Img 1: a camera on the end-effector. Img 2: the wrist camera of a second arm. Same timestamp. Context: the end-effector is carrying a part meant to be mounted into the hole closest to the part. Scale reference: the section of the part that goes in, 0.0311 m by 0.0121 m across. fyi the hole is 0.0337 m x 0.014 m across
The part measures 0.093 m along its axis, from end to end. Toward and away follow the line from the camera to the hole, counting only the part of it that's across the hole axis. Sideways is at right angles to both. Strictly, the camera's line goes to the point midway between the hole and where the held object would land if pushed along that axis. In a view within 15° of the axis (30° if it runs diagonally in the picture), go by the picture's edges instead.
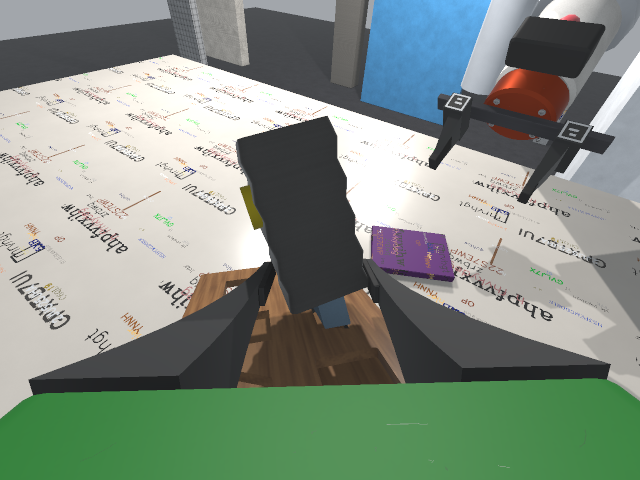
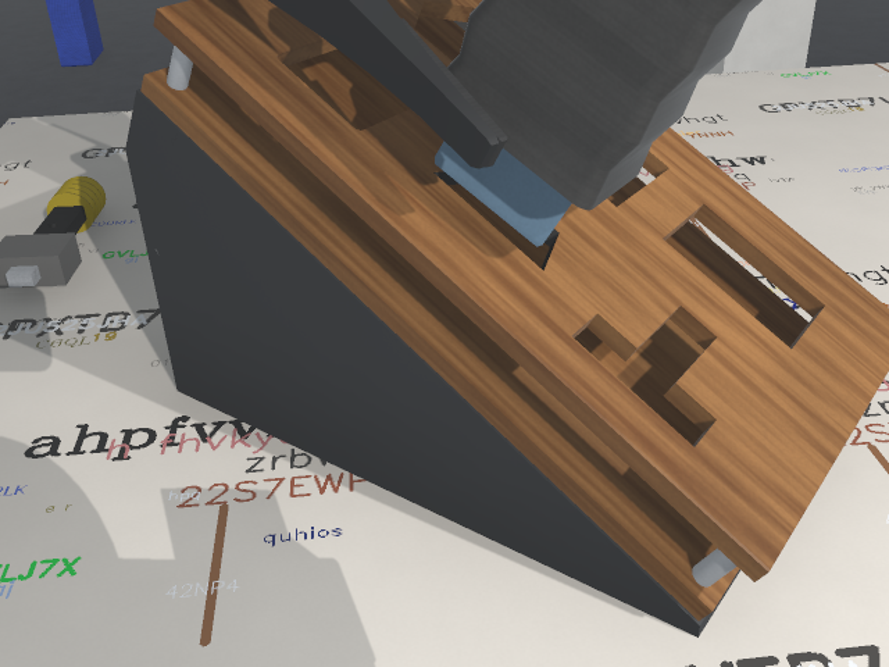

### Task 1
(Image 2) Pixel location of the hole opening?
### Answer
(505, 210)
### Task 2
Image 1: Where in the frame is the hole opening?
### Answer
(327, 314)
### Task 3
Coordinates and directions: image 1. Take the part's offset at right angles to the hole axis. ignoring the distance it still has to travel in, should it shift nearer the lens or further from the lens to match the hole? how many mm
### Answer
further from the lens, 2.8 mm
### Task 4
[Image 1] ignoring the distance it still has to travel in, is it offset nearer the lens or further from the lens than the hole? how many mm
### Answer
nearer the lens, 2.8 mm
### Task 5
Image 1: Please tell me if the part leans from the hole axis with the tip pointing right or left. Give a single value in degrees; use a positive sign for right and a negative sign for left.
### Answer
10.8
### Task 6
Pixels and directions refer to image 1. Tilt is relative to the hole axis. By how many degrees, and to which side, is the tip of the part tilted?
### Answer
10.8° to the right
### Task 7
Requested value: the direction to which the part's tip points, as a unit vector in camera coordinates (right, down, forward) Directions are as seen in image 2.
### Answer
[-0.47, 0.68, 0.56]
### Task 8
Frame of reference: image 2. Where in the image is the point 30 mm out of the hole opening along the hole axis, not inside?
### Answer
(566, 108)
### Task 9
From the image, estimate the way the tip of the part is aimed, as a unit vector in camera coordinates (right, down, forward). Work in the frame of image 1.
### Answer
[0.25, 0.92, 0.31]
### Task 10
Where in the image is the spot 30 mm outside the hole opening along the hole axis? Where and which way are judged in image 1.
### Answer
(323, 260)
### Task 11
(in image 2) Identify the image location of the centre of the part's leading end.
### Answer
(496, 198)
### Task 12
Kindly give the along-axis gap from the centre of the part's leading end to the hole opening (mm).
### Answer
1.3 mm
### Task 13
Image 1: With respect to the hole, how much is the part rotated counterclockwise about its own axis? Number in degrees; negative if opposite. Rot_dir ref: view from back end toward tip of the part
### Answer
3.9
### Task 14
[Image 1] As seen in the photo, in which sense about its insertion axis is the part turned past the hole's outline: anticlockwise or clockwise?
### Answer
anticlockwise
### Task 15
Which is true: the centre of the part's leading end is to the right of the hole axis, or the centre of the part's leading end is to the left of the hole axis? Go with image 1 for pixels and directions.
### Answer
Right
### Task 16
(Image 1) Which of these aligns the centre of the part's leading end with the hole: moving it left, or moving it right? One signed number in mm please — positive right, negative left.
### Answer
-1.3
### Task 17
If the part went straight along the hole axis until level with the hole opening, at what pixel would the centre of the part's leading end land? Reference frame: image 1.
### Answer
(329, 316)
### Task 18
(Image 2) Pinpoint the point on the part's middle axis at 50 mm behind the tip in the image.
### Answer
(623, 4)
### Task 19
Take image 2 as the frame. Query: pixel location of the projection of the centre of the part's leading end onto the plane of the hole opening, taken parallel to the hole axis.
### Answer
(493, 202)
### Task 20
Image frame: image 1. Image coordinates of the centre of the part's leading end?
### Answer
(329, 314)
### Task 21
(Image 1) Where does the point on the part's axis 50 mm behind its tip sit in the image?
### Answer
(304, 224)
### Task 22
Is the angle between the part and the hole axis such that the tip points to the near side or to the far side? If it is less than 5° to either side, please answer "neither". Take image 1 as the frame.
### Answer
neither
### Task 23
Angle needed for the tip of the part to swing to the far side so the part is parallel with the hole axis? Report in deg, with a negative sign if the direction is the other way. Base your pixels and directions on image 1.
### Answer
-3.2
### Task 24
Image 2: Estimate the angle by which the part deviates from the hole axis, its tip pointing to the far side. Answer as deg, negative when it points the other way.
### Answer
-11.0
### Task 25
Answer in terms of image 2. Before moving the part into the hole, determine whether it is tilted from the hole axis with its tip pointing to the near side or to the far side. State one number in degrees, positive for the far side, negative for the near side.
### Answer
-11.0
